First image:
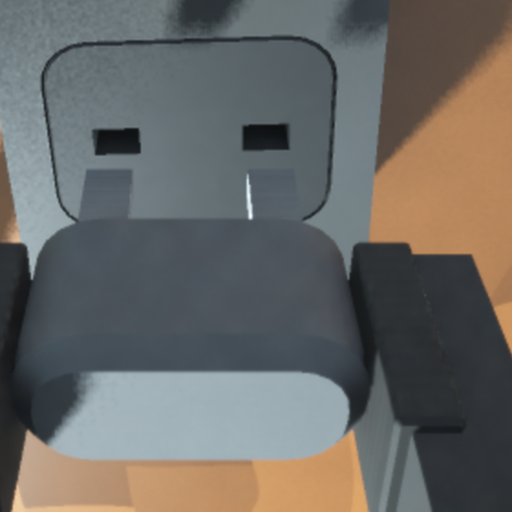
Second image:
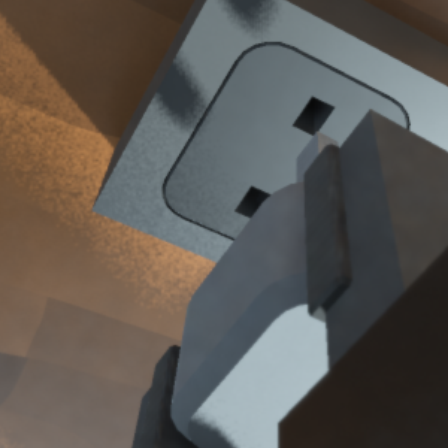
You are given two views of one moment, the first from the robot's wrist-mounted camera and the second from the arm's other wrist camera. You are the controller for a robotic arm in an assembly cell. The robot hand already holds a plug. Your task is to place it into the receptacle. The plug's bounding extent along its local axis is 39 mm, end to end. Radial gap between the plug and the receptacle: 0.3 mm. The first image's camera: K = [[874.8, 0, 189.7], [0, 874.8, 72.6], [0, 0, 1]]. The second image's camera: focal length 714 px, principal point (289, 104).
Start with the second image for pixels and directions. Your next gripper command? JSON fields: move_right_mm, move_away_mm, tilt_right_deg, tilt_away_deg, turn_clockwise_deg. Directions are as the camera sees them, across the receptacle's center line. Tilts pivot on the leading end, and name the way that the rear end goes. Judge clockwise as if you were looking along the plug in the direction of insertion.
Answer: {"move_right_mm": 0.0, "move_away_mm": -0.2, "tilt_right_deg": 0, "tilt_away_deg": 0, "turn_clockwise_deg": -2}
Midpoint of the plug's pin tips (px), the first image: (190, 178)
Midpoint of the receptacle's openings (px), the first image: (191, 139)
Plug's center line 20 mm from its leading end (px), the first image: (190, 282)
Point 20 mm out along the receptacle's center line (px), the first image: (191, 229)
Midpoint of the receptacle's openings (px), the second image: (282, 161)
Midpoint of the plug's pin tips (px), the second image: (281, 194)
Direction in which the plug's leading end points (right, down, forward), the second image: [0.00, -0.51, 0.86]
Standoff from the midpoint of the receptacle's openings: 9 mm
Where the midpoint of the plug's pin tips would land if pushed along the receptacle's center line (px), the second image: (282, 162)
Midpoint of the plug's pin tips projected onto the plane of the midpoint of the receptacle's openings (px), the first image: (190, 139)
